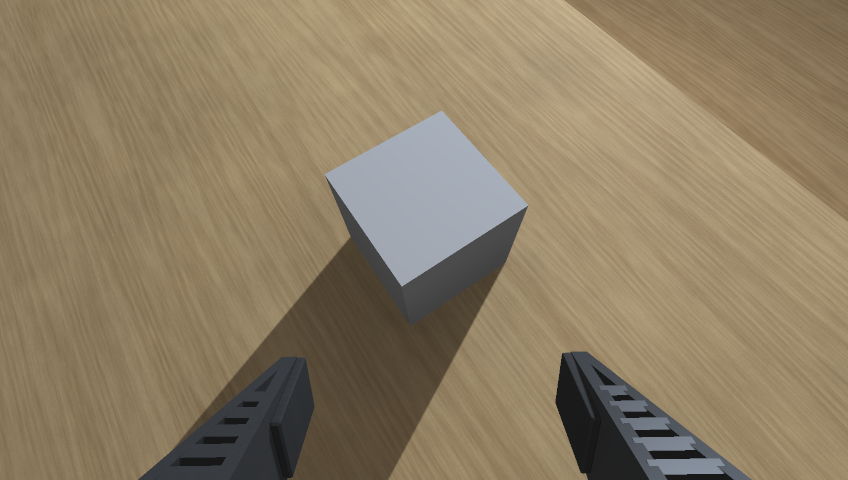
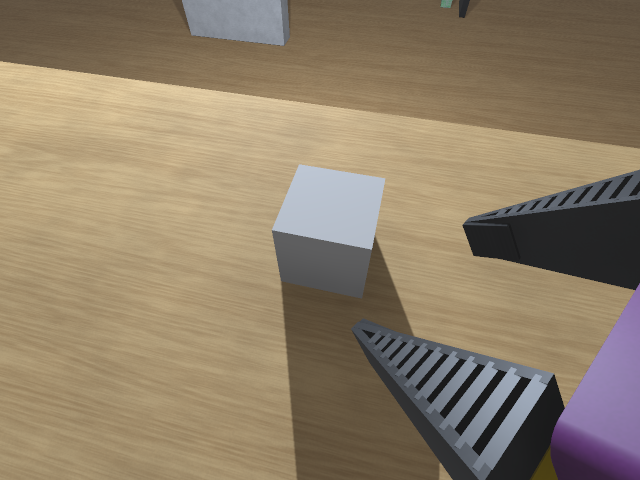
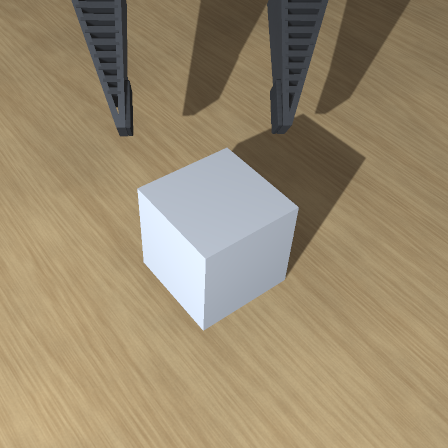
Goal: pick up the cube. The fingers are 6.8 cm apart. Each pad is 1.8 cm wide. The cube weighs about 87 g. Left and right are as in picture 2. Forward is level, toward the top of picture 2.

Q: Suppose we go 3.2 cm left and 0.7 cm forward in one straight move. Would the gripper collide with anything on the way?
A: No
